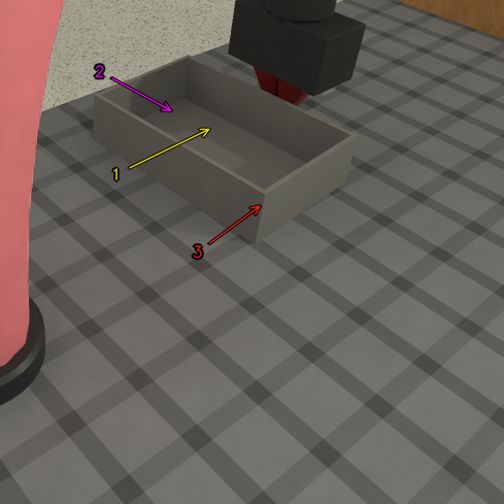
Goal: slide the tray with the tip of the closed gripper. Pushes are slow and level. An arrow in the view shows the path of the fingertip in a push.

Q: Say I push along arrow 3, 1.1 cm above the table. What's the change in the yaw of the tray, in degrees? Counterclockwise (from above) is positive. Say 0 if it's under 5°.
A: 14
